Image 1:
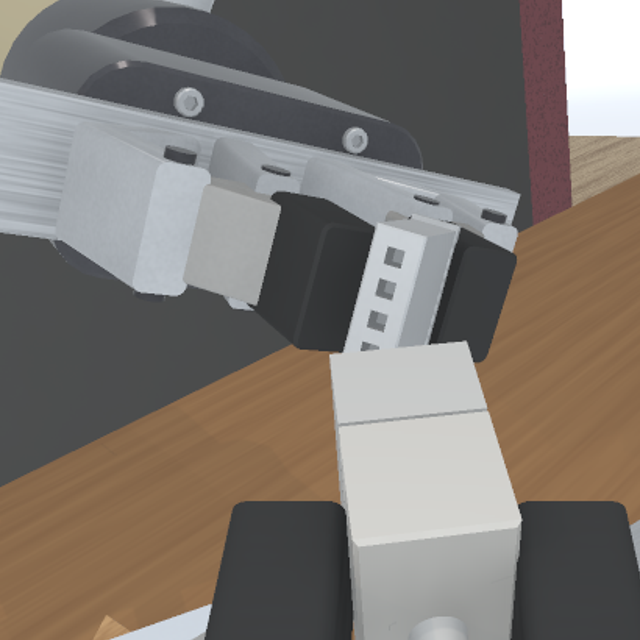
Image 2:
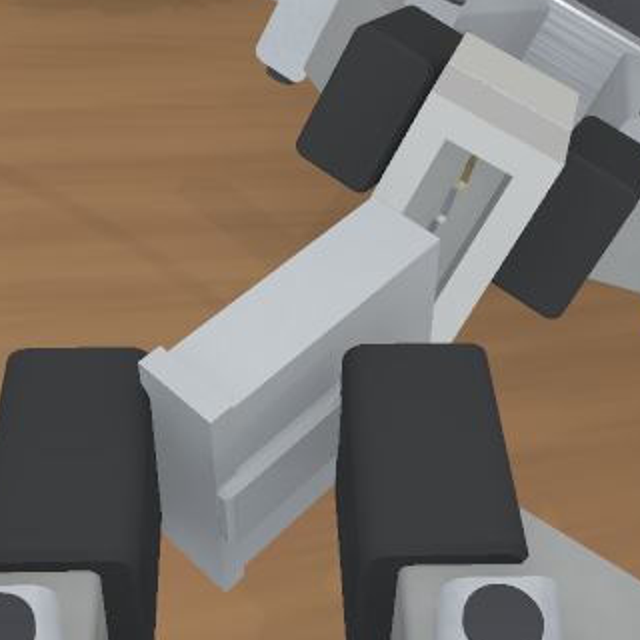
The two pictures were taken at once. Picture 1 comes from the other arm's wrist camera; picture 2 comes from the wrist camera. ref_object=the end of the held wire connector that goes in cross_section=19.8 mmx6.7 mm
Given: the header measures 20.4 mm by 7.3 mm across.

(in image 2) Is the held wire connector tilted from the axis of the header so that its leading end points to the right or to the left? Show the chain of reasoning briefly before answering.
Leading end at (402, 301)
20 mm back along its center line: (224, 450)
If it were straight, that would be at (347, 426)
The difference has a component of 107.3 px to the left
At about 14.28 px/mm, that's 107.3 / 14.28 = 7.5 mm
Its tail end leans asin(7.5 / 20) = 22° that way, so its leading end points to the right
=> right
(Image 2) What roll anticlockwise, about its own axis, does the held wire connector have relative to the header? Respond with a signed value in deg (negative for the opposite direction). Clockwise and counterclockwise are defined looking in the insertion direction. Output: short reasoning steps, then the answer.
Across its leading end, its midline runs from (371, 280) to (434, 323)
Matched to the header, that would run from (373, 273) to (432, 329)
So it's rolled about 15° anticlockwise
=> 15
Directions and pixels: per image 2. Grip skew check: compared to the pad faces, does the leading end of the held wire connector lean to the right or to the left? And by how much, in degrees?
right, 46°
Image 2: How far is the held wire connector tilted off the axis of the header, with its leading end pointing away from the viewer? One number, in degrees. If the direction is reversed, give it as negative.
-28
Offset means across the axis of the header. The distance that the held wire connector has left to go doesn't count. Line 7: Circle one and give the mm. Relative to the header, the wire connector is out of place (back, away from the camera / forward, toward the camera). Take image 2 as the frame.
Forward, toward the camera, 3.9 mm
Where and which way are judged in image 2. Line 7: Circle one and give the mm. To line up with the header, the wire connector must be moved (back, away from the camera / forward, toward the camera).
Back, away from the camera, 3.9 mm
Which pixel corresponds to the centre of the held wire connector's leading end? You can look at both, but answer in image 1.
(381, 305)
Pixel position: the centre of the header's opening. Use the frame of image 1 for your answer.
(400, 444)
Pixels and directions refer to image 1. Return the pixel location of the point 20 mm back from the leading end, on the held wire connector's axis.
(414, 290)
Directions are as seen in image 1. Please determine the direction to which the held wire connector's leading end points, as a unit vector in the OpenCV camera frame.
[-0.19, 0.13, -0.97]
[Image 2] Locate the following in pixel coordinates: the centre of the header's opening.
(429, 241)
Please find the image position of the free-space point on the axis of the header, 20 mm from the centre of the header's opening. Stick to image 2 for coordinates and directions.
(389, 331)
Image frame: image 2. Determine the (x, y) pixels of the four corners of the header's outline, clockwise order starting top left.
(445, 138), (513, 176), (413, 337), (350, 301)
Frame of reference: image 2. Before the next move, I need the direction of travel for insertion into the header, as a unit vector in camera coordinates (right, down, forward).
[0.27, -0.30, 0.91]
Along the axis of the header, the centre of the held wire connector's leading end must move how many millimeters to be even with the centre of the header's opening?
21.6 mm
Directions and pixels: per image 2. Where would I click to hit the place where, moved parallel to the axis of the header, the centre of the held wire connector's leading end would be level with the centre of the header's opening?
(443, 208)
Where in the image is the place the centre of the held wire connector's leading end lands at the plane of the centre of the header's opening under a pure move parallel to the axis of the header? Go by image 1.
(404, 418)
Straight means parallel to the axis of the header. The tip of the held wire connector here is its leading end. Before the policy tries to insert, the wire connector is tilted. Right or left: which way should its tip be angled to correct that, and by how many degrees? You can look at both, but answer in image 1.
Right, 15 degrees
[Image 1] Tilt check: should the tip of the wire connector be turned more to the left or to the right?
right
